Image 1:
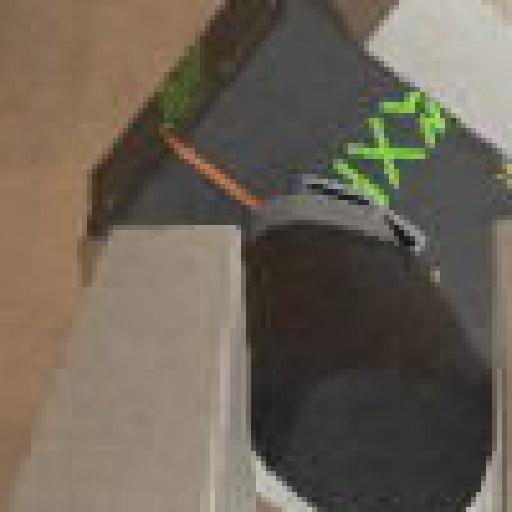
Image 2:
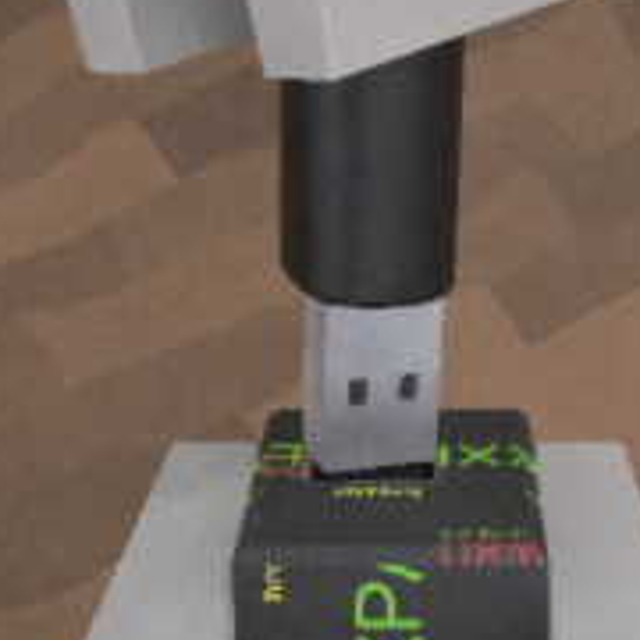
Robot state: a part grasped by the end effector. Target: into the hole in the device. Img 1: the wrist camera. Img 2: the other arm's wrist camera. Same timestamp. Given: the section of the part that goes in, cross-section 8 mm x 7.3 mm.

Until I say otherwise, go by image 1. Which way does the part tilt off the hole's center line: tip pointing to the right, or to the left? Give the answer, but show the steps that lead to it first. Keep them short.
Tip at (305, 254)
30 mm back along its center line: (375, 416)
If it were straight, that would be at (343, 419)
The difference has a component of 31.6 px to the right
At about 19.54 px/mm, that's 31.6 / 19.54 = 1.6 mm
Its rear end leans asin(1.6 / 30) = 3° that way, so its tip points to the left
Answer: Left
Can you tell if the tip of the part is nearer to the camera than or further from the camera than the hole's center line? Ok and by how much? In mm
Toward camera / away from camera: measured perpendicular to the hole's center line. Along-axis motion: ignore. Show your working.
Image 1: tip at (305, 254), hole at (329, 255)
Image 2: tip at (362, 449), hole at (373, 461)
Let g be the gap along the axis, d the offset away from image 1's camera, and s the offset to the right in image 1
s ≈ -1.4 mm
In image 1 it looks -0.4 mm out along the axis: 0.29 g + 0.96 d + 0.01 s = -0.4
In image 2 it looks 0.8 mm out along the axis: 0.94 g - 0.26 d - 0.22 s = 0.8
Solving: g = 0.4 mm, d = -0.5 mm
Answer: Nearer, 0.5 mm
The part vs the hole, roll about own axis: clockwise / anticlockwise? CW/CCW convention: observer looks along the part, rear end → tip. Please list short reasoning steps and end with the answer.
Across its tip, its midline runs from (248, 239) to (361, 269)
Matched to the hole, that would run from (258, 220) to (351, 288)
So it's rolled about 22° anticlockwise
Answer: Anticlockwise
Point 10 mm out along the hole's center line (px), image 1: (341, 303)
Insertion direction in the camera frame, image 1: [-0.14, -0.35, 0.93]
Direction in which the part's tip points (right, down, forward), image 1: [-0.19, -0.34, 0.92]
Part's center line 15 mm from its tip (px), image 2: (367, 235)
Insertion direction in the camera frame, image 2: [0.00, 0.91, 0.42]
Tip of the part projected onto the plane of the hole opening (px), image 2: (363, 455)
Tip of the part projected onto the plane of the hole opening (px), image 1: (304, 252)
